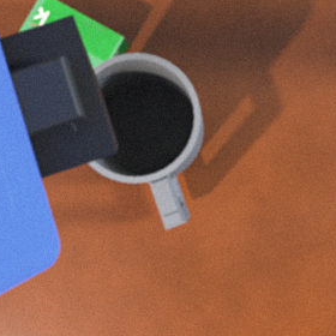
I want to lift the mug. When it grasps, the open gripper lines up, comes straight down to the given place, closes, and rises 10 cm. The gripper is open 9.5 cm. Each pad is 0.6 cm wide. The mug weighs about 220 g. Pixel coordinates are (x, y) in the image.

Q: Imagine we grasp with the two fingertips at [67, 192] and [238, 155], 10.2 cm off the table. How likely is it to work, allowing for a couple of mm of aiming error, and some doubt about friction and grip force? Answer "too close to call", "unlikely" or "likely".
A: unlikely
